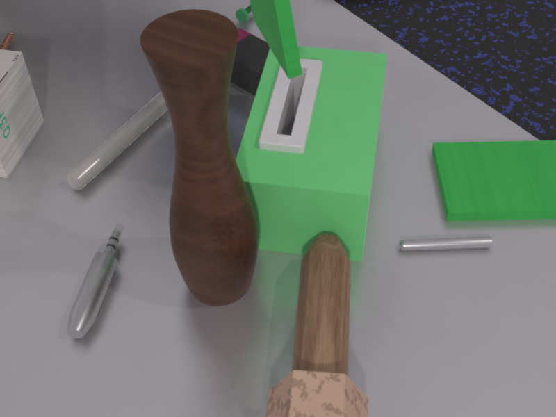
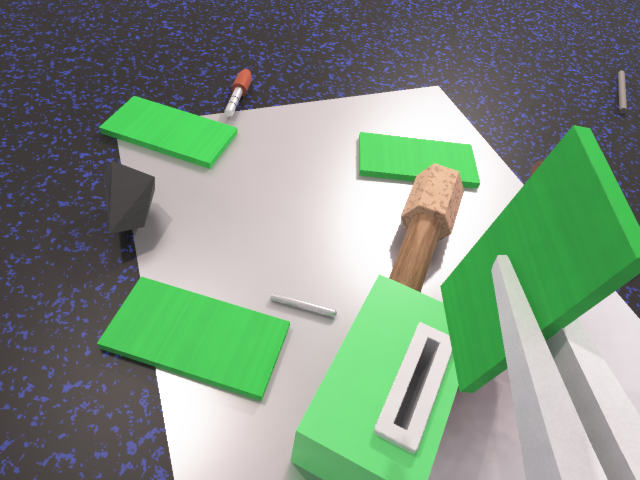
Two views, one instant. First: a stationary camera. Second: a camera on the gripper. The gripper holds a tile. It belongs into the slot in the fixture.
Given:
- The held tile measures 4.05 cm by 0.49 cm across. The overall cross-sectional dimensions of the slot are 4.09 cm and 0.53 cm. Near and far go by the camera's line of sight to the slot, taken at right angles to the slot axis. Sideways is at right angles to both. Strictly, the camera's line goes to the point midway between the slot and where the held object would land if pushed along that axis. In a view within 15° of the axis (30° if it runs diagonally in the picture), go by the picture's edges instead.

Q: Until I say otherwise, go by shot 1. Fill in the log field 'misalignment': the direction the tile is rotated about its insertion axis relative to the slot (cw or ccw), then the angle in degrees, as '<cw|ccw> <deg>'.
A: ccw 28
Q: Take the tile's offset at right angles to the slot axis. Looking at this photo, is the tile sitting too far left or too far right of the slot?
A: It's sitting too far left.
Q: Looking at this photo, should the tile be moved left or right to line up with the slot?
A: It should be moved right.
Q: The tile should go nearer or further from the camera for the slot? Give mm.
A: Further, 6 mm.
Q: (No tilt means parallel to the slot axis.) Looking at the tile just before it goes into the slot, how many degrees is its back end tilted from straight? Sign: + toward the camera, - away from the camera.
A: -2°
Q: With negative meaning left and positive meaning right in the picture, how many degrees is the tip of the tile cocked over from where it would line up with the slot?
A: 8°
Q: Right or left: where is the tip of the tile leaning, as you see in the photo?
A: right
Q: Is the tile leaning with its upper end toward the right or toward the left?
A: Its upper end is leaning toward the left.
